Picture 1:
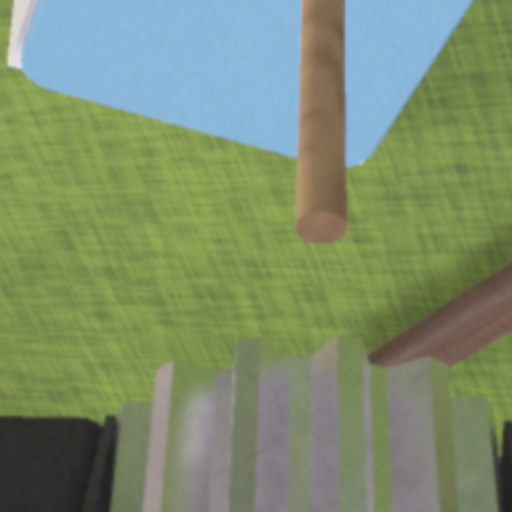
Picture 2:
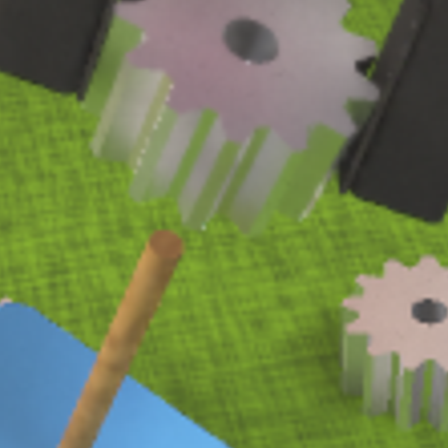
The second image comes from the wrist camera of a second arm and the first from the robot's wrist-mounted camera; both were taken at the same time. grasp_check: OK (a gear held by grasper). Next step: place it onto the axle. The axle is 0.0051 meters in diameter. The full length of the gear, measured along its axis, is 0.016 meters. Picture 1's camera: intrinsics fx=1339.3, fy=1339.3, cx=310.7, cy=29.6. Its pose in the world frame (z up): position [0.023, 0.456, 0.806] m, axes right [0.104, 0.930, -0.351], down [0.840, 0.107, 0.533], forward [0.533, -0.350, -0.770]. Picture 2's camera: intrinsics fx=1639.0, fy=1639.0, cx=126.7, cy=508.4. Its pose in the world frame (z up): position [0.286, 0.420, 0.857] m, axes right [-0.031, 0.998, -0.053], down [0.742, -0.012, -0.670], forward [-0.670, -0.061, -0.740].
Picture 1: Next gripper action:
Move the gear 1 mm right. Then push it straight on.
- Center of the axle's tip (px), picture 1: (321, 228)
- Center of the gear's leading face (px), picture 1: (307, 441)
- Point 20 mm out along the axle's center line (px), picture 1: (320, 409)
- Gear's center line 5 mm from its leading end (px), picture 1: (307, 495)
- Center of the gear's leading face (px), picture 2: (209, 130)
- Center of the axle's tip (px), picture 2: (166, 244)
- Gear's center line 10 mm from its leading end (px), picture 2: (235, 75)
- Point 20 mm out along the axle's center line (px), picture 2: (211, 145)
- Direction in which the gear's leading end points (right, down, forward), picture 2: [-0.27, 0.48, 0.84]
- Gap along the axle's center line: 23 mm
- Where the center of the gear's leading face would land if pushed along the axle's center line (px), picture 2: (158, 244)
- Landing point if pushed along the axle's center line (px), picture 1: (310, 231)
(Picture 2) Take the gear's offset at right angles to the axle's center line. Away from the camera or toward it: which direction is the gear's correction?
Away from the camera.
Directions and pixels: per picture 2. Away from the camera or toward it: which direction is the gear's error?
Toward the camera.
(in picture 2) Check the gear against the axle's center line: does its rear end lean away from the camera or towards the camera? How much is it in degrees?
1 degree towards
